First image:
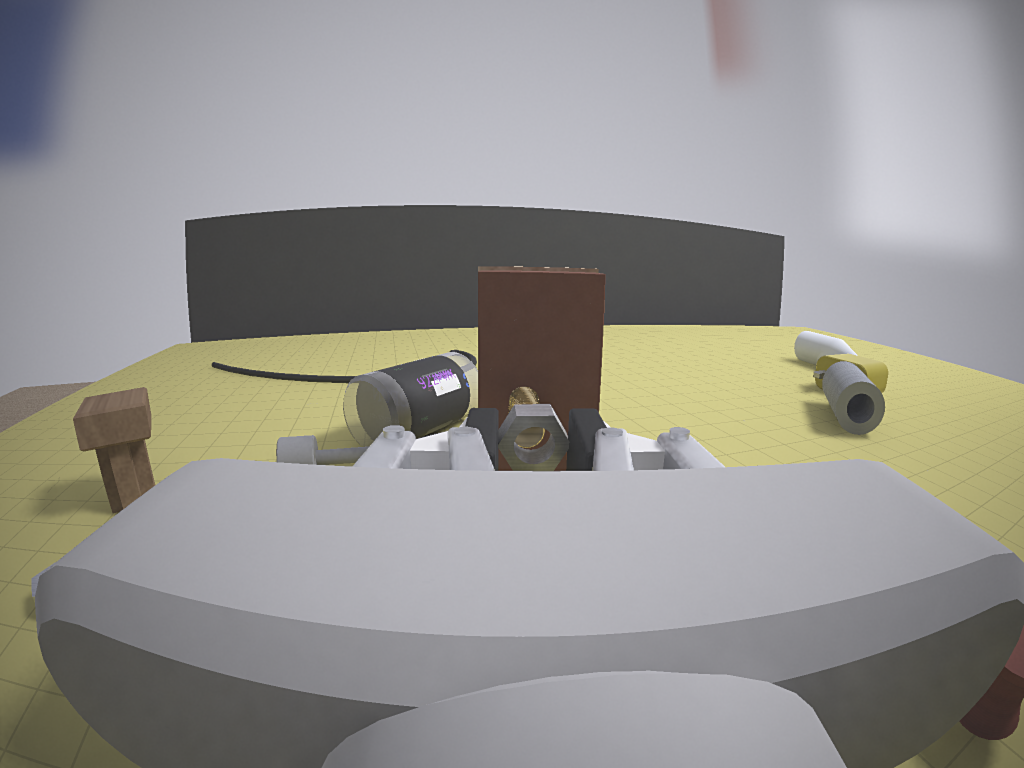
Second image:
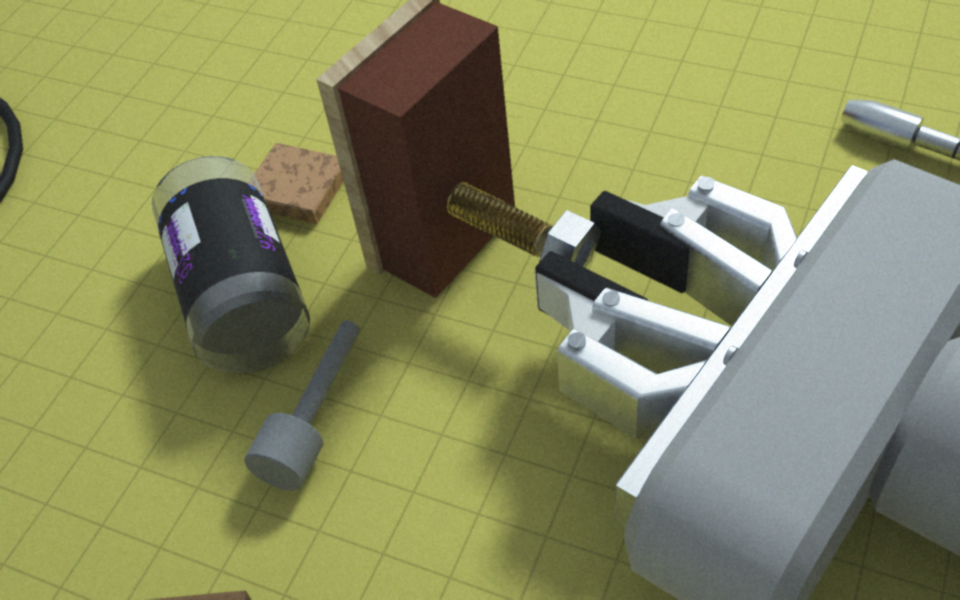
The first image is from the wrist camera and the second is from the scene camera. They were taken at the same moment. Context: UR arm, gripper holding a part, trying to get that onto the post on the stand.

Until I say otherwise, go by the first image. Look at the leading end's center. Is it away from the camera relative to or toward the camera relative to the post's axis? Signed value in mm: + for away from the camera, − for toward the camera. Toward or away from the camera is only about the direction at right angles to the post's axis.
-0.7
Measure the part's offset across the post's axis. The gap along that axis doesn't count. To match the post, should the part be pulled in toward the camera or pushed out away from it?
Pushed out
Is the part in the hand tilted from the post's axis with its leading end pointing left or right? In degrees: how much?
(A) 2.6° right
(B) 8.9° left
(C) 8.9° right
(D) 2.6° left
D
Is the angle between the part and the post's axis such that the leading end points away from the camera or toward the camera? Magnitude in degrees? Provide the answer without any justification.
toward, 3.8°
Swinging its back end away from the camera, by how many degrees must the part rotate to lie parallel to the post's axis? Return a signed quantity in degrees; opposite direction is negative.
-3.8
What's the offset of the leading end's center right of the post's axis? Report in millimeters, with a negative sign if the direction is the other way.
1.2
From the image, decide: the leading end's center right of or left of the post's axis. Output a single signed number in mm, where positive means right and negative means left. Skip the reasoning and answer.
1.2
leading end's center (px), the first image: (531, 432)
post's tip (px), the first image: (526, 431)
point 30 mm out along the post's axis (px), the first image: (531, 479)
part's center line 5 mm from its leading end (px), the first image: (533, 440)
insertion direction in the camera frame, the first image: [0.00, -0.25, 0.97]
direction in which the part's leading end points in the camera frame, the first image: [-0.06, -0.30, 0.95]
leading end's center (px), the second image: (556, 240)
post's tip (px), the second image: (545, 241)
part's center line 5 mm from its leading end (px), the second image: (572, 248)
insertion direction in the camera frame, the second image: [-0.80, -0.43, 0.43]
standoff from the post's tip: 2.8 mm
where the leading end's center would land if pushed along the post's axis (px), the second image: (547, 236)
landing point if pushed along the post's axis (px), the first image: (531, 428)
